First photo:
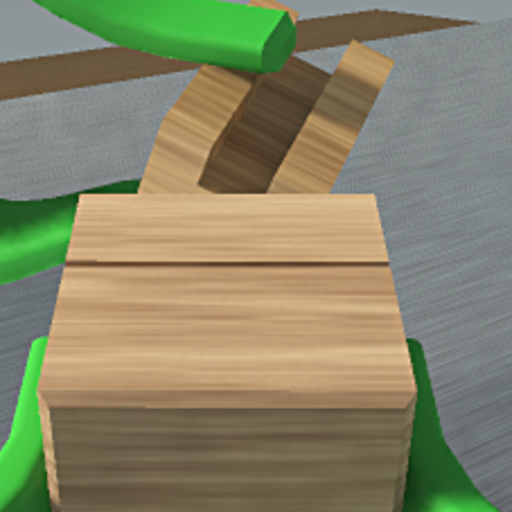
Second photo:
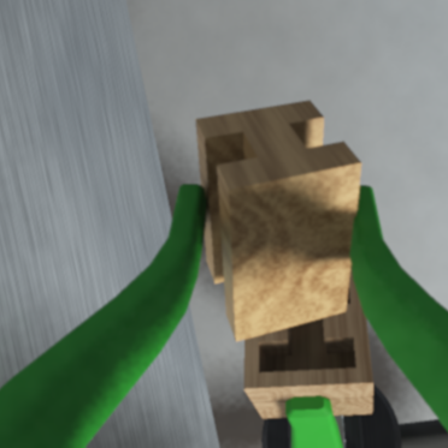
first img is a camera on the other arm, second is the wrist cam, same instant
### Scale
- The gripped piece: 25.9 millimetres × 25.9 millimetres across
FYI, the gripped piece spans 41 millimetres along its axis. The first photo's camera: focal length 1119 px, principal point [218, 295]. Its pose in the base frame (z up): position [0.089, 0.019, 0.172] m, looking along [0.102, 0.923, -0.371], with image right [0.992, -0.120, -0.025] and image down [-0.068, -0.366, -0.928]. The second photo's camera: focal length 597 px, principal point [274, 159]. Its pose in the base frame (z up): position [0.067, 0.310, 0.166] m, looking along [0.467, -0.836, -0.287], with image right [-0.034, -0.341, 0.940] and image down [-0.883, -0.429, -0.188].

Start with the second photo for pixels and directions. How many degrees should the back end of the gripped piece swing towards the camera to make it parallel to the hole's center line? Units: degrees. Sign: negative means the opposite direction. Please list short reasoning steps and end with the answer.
Tip at [273, 285]
30 mm back along its center line: [273, 184]
If it were straight, that would be at [253, 224]
The difference has a component of 38.6 px further from the camera
At about 4.18 px/mm, that's 38.6 / 4.18 = 9.2 mm
Its back end leans asin(9.2 / 30) = 18° that way, so its tip points nearer to the camera
Answer: 18

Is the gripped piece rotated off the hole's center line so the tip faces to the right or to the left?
Left

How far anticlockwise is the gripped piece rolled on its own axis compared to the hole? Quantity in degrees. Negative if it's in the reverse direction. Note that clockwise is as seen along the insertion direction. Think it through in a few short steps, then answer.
Across its tip, its midline runs from [220, 298] to [323, 272]
Matched to the hole, that would run from [218, 284] to [327, 285]
So it's rolled about 20° anticlockwise
Answer: 20

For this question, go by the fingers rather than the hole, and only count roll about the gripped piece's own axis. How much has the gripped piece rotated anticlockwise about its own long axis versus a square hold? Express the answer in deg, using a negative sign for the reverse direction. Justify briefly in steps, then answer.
Across its tip, its midline runs from [220, 298] to [323, 272]
Square in the fingers, that would run from [218, 284] to [327, 285]
So it's rolled about 20° anticlockwise
Answer: 20
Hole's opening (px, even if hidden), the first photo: [226, 313]
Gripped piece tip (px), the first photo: [216, 222]
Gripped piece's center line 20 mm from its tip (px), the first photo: [260, 150]
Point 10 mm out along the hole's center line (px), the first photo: [227, 269]
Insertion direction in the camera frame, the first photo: [-0.01, 0.57, -0.82]
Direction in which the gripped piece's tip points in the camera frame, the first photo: [-0.35, 0.63, -0.69]
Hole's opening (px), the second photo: [305, 322]
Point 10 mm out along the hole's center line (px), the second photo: [301, 309]
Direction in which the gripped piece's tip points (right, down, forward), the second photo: [-0.01, 0.82, 0.57]
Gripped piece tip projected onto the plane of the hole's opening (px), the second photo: [287, 329]
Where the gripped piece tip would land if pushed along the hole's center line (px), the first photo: [214, 346]
